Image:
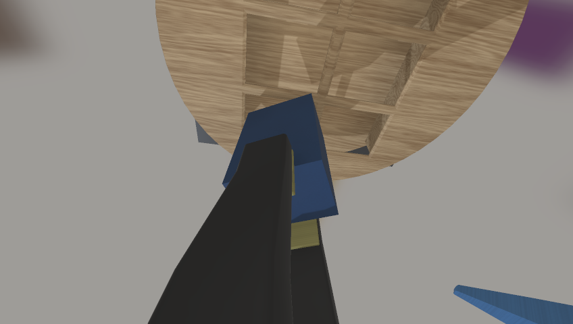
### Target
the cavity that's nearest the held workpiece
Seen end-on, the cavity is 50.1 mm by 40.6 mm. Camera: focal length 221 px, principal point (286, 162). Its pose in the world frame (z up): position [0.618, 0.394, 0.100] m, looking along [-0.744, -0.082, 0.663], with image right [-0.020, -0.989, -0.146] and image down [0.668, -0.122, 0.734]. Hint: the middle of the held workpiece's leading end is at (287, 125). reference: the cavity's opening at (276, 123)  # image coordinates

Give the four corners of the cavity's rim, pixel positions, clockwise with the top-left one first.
(244, 94), (314, 104), (303, 148), (243, 140)
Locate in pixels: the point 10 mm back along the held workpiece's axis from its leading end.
(286, 132)
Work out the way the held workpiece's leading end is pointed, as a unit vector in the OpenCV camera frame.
[0.03, -0.62, 0.79]
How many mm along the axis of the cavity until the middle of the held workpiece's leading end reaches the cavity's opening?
8 mm
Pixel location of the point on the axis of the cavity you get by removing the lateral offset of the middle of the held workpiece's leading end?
(276, 129)
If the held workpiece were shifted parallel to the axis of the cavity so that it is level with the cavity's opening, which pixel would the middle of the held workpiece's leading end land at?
(287, 120)
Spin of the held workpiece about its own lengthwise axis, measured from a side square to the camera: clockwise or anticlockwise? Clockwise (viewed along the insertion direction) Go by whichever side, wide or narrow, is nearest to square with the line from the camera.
anticlockwise
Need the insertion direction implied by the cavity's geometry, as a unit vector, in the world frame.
[-1.00, 0.00, 0.00]
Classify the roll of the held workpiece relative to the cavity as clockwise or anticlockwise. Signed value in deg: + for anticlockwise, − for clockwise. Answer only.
27
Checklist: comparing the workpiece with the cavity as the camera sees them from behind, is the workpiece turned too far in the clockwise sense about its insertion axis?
No
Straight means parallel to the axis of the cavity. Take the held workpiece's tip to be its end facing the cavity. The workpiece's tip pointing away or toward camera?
away
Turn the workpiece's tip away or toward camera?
toward
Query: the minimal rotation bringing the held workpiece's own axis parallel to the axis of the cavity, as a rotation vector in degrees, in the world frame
[0, -4, -1]
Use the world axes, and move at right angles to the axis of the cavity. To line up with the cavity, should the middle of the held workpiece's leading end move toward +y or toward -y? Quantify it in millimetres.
8 mm +y
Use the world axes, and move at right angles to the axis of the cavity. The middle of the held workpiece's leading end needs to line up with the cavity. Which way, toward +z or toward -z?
+z
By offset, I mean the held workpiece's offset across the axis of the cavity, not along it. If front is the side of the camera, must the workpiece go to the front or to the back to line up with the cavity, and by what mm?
To the back, 4 mm.
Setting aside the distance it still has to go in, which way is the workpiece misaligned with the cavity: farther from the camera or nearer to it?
Nearer
